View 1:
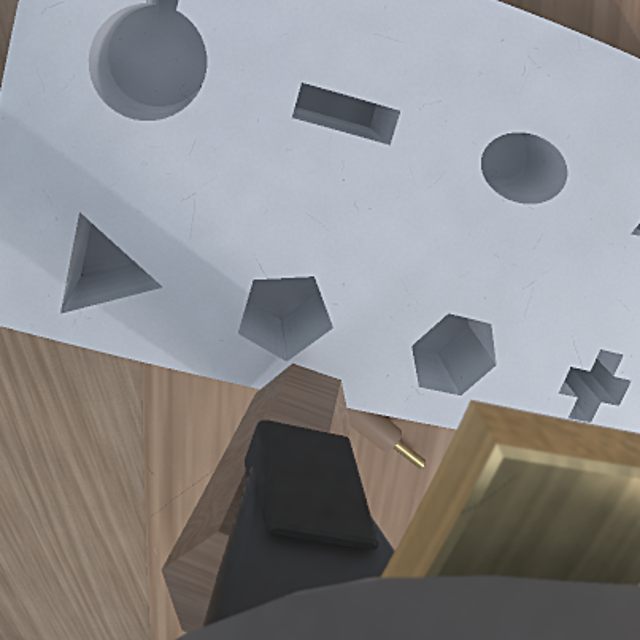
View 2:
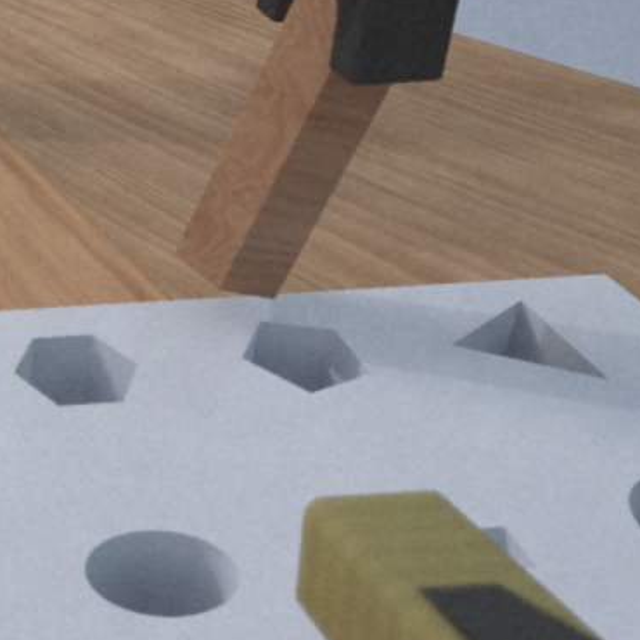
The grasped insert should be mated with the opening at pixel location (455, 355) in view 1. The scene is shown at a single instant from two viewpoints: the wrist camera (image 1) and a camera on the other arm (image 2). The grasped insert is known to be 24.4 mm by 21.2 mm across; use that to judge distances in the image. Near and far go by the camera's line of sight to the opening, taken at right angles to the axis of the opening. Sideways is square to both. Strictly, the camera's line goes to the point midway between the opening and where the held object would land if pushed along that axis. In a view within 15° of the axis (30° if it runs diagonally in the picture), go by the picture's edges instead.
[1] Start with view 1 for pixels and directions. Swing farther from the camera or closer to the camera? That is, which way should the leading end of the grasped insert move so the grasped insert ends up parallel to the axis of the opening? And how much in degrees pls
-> closer, 12 deg
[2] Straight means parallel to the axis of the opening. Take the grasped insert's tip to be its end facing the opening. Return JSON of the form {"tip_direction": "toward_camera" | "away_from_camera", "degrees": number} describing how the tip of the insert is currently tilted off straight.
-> {"tip_direction": "away_from_camera", "degrees": 12}
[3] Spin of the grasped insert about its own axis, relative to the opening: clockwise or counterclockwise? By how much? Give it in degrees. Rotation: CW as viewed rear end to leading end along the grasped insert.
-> clockwise, 1 deg
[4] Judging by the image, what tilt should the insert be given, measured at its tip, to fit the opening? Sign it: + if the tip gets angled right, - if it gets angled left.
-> -8°
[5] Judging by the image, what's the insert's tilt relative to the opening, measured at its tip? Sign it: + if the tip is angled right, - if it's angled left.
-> 8°
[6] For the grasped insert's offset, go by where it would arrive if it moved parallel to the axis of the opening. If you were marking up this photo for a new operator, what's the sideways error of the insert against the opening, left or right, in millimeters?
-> Left, 40.1 mm
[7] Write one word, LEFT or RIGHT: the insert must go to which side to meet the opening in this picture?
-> RIGHT
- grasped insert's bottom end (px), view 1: (303, 410)
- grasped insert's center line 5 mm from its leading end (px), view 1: (300, 418)
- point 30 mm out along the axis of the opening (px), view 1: (491, 417)
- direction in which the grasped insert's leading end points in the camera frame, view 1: [0.22, -0.19, 0.96]
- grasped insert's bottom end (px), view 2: (228, 263)
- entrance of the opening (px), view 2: (76, 368)
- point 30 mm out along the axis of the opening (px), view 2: (87, 237)
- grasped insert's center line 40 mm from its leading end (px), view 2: (312, 97)
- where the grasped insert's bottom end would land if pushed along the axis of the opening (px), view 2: (221, 304)
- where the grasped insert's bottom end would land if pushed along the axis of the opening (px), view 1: (299, 389)
